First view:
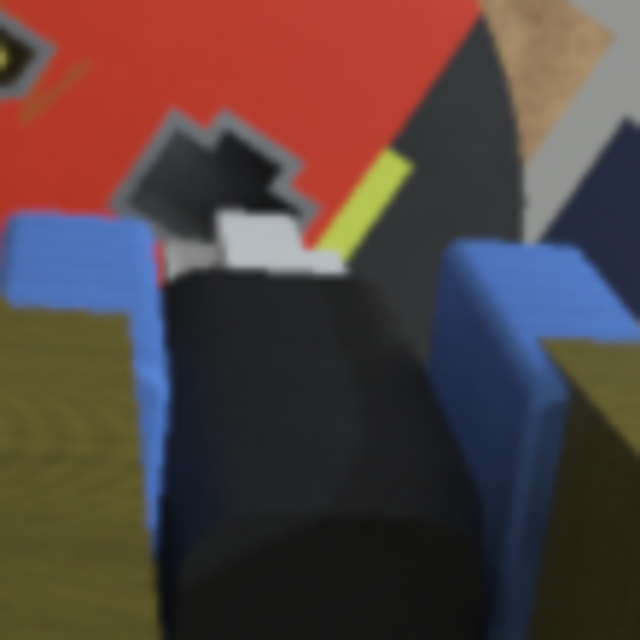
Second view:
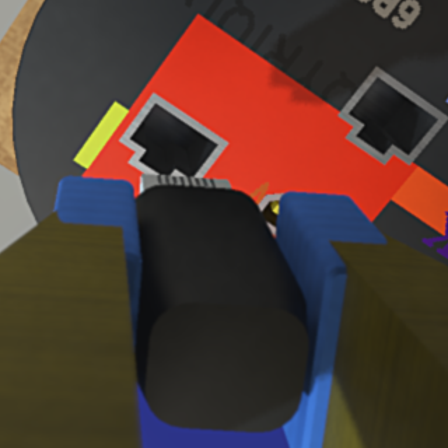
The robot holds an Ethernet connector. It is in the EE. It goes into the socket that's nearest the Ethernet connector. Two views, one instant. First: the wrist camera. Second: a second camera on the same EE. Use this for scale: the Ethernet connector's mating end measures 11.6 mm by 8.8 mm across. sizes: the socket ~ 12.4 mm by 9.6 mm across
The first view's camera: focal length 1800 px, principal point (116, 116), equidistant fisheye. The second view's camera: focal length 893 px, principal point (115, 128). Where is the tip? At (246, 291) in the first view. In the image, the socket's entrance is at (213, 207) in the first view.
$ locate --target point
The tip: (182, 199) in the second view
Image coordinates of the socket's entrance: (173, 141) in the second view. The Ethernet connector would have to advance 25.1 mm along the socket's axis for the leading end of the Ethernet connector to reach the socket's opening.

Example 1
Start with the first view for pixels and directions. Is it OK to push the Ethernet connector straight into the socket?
Not yet. Swing the Ethernet connector's rear end 4 degrees toward the top of the picture, pivoting on its tip. Twist it 30 degrees clockwise, as seen from its rear end. Then guide it straight in.

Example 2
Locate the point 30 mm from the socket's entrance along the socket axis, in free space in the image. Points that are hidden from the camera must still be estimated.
(255, 311)

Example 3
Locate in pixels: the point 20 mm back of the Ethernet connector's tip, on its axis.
(274, 407)

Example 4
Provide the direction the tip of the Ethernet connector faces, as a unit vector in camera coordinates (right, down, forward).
[-0.01, -0.24, 0.97]

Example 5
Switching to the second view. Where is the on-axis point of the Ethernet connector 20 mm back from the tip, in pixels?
(196, 255)

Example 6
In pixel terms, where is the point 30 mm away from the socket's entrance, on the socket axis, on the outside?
(184, 213)

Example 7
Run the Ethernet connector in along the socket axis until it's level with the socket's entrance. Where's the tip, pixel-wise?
(173, 141)

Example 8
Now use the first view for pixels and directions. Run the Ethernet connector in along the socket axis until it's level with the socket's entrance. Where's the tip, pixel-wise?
(213, 207)
